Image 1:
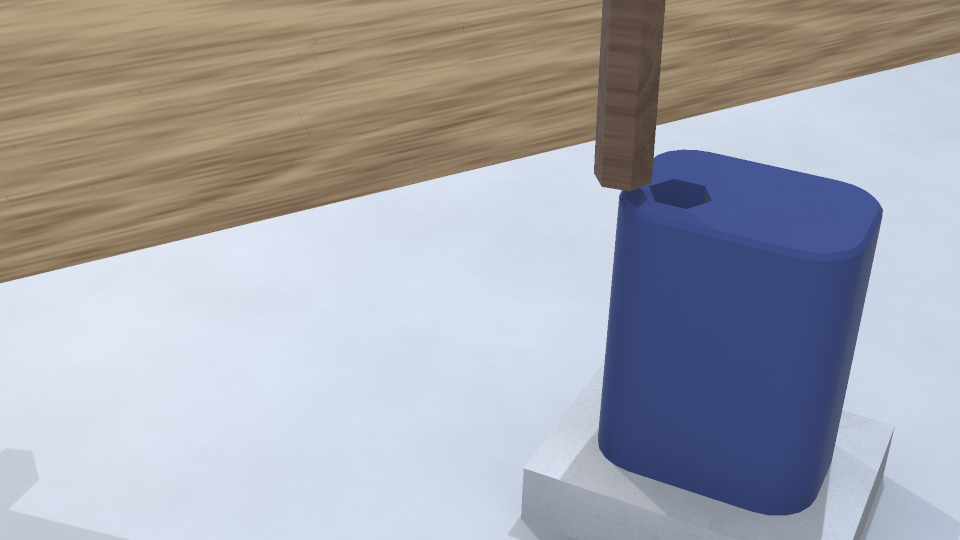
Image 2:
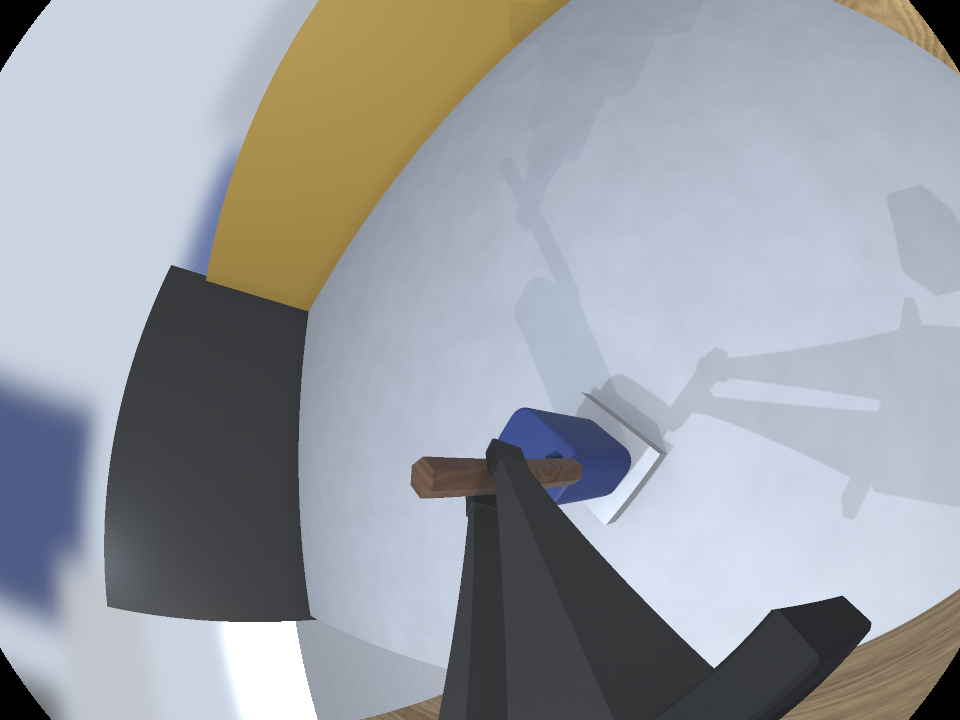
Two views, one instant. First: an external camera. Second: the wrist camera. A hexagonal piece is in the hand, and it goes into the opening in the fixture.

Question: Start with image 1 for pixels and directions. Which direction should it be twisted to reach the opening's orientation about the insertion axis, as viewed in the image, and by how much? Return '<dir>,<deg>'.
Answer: clockwise,7

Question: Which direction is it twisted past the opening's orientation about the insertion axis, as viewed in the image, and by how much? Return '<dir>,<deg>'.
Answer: counterclockwise,7
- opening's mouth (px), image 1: (680, 193)
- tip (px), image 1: (622, 179)
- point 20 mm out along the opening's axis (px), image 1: (689, 110)
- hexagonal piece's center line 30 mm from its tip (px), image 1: (630, 49)
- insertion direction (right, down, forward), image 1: [-0.02, 0.86, 0.51]
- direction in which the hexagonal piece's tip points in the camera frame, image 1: [0.00, 0.87, 0.50]
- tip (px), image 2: (572, 471)
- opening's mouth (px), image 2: (554, 464)
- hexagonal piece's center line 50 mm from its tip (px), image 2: (502, 476)
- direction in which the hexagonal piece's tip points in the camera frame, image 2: [0.72, 0.21, 0.66]
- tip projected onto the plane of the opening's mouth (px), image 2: (575, 471)
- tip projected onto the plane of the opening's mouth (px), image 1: (621, 190)
